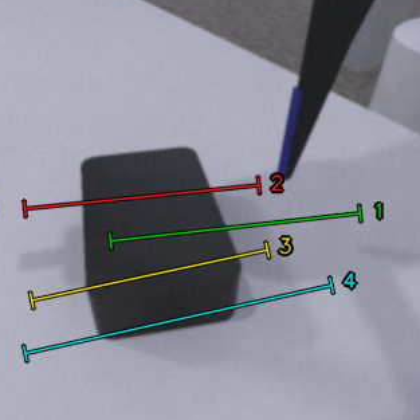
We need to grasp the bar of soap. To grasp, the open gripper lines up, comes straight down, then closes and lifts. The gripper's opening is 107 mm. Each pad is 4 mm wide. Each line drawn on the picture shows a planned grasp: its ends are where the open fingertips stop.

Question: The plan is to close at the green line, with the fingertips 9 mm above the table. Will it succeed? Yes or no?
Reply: No
